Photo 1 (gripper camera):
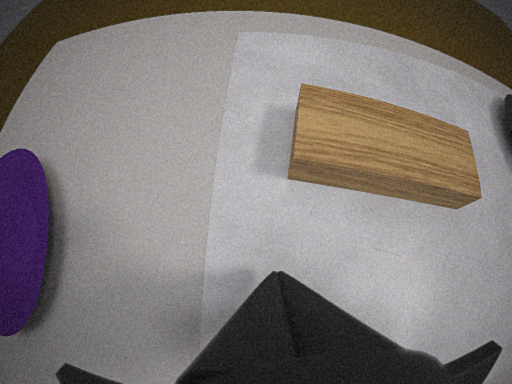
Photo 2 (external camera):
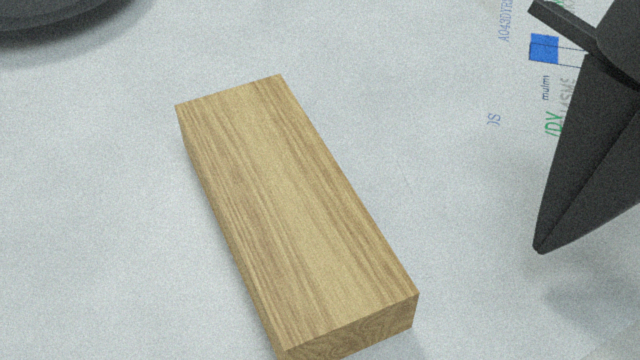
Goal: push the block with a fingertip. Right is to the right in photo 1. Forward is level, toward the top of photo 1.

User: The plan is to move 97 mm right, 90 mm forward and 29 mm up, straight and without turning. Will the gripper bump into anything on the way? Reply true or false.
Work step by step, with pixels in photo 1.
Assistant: Path of the gripper's tip: (277, 276) to (426, 110)
Height above the table: 18 mm to 47 mm
Nothing is in the way.
Answer: false
